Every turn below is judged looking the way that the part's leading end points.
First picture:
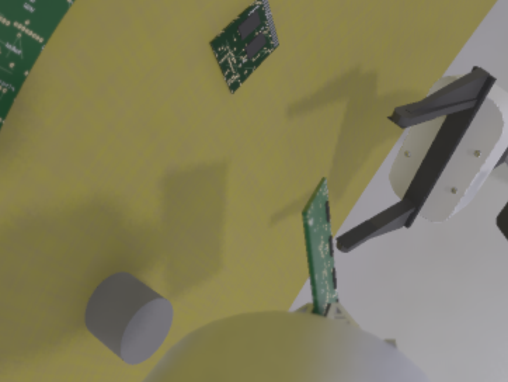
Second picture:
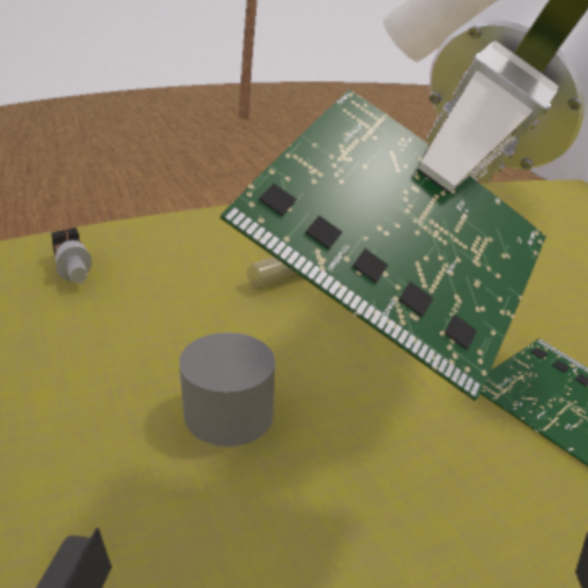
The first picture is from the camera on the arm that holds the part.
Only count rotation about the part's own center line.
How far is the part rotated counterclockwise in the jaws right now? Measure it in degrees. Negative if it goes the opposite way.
4
